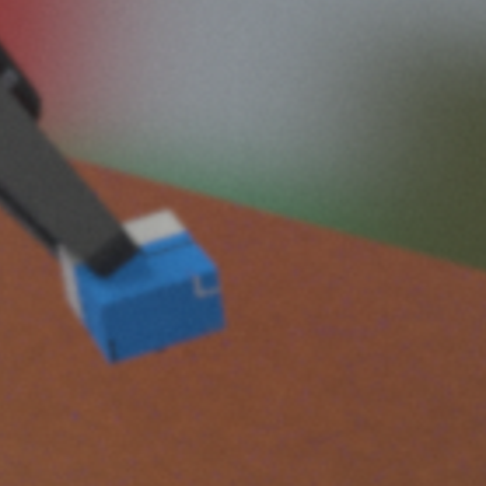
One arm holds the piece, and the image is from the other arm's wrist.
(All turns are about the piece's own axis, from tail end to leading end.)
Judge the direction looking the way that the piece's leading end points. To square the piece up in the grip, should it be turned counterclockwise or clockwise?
clockwise
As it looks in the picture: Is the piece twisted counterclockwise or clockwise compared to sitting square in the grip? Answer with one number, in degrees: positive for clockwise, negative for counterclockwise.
22
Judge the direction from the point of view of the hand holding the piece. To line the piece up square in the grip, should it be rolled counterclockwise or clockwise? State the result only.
clockwise
